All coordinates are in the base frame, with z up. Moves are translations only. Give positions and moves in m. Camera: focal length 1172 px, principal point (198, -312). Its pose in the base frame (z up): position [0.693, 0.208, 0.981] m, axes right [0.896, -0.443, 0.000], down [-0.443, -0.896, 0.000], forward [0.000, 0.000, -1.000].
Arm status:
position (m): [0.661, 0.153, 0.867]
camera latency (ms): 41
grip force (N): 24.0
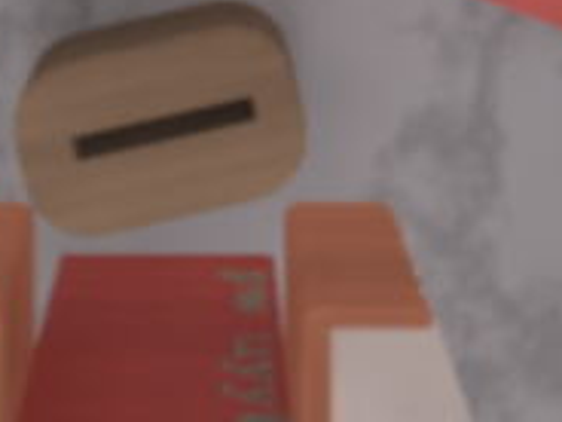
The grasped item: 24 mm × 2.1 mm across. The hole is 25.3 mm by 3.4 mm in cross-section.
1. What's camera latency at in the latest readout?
41 ms
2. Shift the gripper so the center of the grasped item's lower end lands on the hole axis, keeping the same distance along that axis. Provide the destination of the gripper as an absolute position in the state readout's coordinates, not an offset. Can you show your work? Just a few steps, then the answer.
Now at [0.661, 0.153, 0.867]
Move by [0.001, 0.005, 0.000]
x: 0.661 + 0.001 = 0.662
y: 0.153 + 0.005 = 0.158
z: 0.867 + 0.000 = 0.867
Answer: [0.662, 0.158, 0.867]
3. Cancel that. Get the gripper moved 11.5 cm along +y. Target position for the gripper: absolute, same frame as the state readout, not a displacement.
[0.661, 0.268, 0.867]
